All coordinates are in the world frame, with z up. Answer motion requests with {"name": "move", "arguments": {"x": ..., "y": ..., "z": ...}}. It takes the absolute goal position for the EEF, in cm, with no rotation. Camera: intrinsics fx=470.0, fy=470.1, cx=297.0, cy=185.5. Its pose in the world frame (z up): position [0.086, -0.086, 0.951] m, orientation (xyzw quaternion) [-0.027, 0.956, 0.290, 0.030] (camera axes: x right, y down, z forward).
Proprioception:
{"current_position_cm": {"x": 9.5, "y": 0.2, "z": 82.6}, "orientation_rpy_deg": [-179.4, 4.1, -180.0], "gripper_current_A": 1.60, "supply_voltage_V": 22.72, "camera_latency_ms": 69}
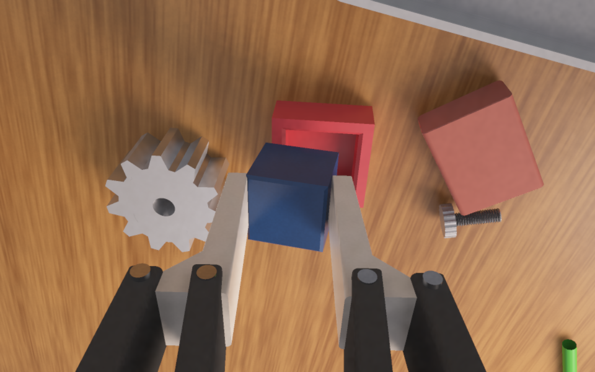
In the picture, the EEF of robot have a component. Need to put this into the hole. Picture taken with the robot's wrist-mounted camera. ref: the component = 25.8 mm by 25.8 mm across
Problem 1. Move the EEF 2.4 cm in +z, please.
{"name": "move", "arguments": {"x": 9.5, "y": 0.2, "z": 85.0}}

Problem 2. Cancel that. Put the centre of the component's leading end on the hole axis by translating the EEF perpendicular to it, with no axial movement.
{"name": "move", "arguments": {"x": 8.8, "y": 0.2, "z": 82.6}}
